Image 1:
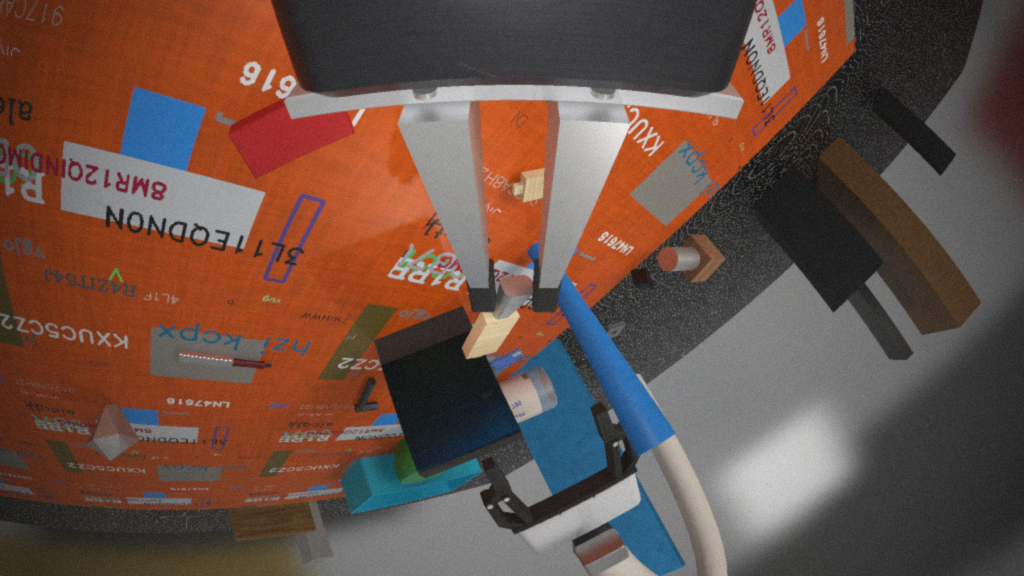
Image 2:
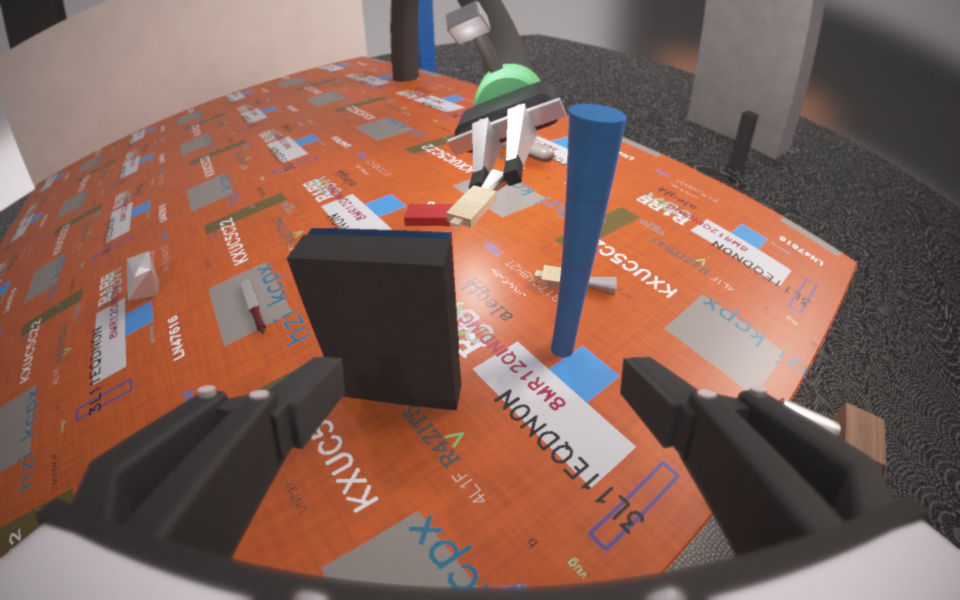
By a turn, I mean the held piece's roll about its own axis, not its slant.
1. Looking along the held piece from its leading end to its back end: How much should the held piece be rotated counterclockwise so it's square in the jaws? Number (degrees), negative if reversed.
25.3
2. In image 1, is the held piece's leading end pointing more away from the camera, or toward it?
away
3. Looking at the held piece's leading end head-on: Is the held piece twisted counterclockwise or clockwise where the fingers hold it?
clockwise
